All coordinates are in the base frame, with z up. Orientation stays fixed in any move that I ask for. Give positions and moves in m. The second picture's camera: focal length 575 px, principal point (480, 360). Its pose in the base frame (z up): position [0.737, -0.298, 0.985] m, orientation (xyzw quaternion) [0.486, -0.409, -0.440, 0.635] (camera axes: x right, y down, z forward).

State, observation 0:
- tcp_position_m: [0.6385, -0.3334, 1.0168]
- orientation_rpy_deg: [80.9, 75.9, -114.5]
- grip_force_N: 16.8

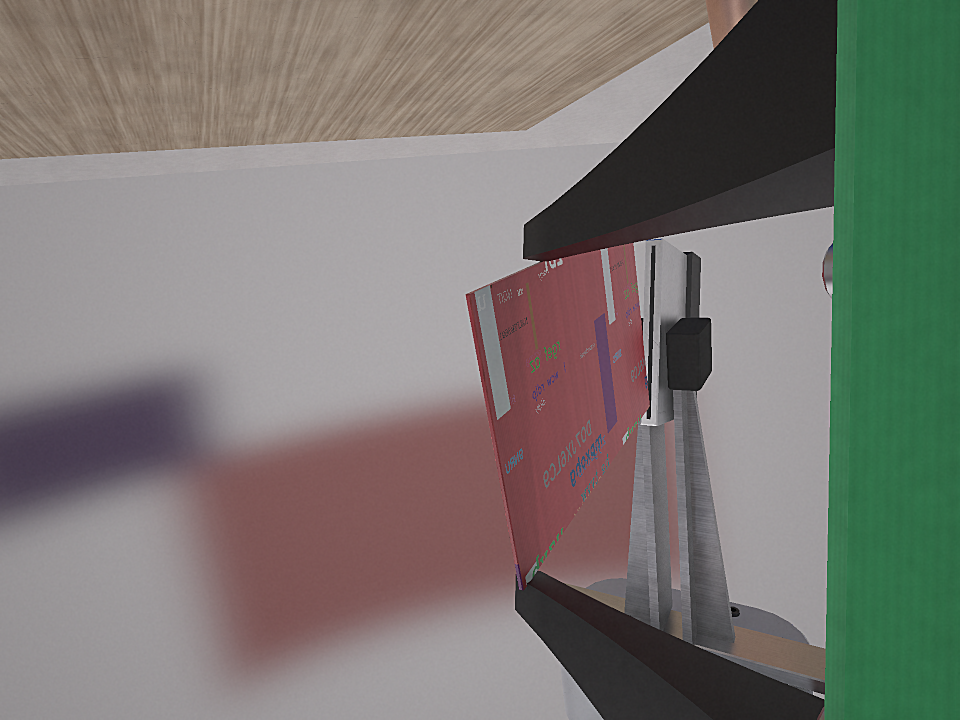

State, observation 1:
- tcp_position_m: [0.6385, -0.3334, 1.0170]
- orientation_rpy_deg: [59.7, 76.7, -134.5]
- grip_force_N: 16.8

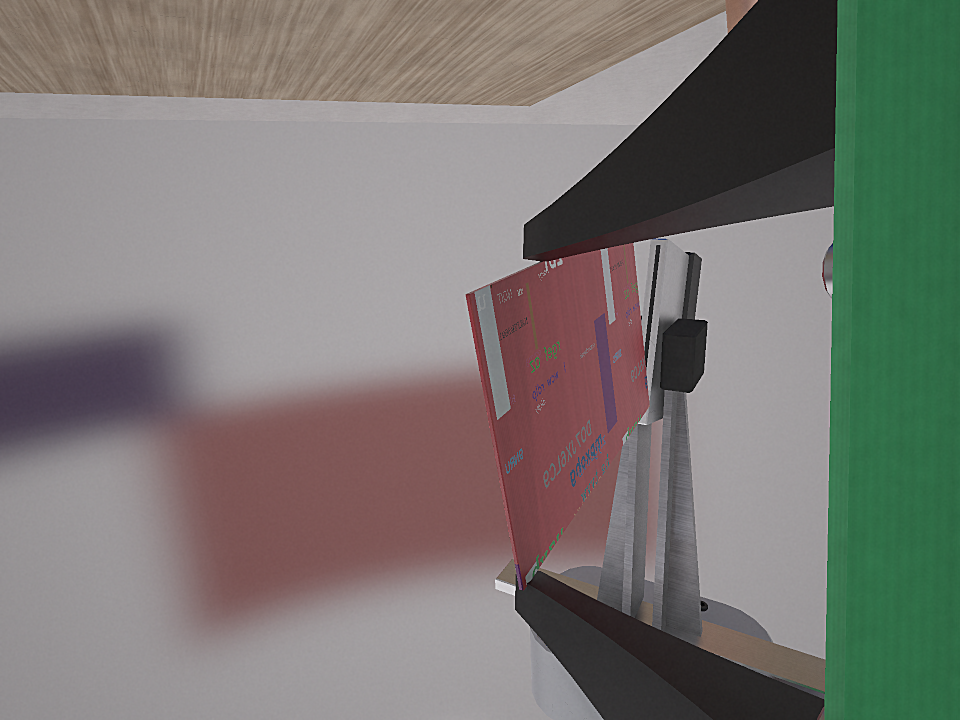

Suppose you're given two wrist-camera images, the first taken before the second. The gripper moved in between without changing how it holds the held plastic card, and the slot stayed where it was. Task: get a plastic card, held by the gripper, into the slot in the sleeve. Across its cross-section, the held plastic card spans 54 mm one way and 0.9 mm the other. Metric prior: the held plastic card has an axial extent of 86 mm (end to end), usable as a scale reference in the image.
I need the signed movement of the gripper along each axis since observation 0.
[0.0000, 0.0000, 0.0002]
